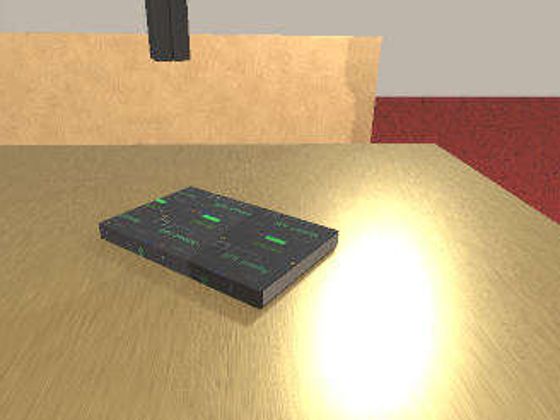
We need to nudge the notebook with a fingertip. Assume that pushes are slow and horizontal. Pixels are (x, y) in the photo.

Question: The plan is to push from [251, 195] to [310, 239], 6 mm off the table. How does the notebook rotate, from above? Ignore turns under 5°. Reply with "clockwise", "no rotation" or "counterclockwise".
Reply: clockwise
